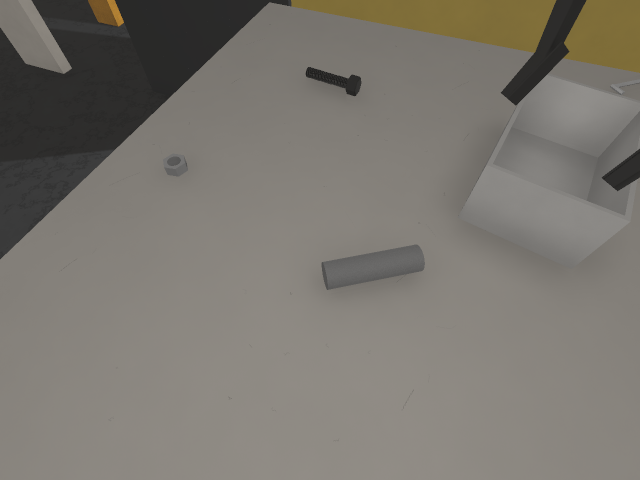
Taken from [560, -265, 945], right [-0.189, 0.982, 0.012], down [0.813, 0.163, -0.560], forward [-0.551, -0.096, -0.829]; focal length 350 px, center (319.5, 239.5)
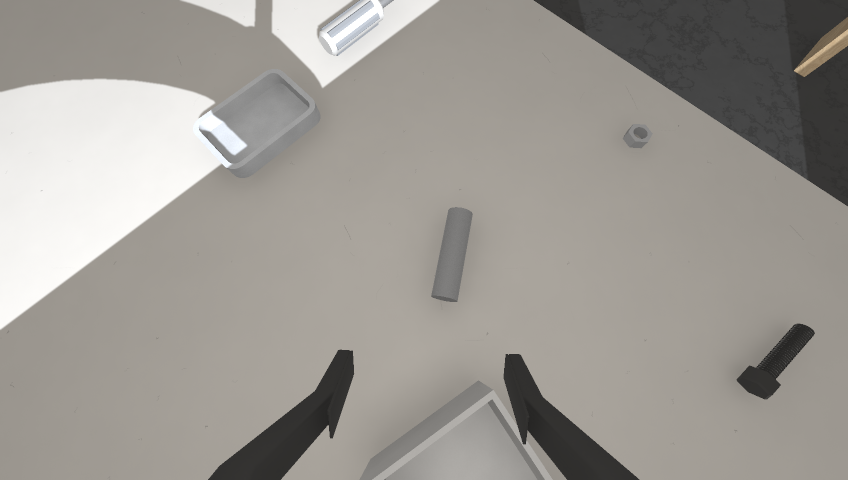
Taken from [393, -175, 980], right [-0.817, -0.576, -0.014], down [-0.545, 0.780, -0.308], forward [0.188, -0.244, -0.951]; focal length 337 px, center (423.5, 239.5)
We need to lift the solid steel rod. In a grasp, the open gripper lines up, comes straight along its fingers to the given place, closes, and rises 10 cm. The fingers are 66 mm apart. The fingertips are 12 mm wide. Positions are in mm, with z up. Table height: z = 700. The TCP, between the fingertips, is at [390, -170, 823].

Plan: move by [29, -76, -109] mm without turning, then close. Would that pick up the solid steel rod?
Yes.

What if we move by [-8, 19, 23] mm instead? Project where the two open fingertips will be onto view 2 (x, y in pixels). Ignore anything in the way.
[322, 425] and [508, 430]

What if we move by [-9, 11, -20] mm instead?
[363, 391] and [500, 395]
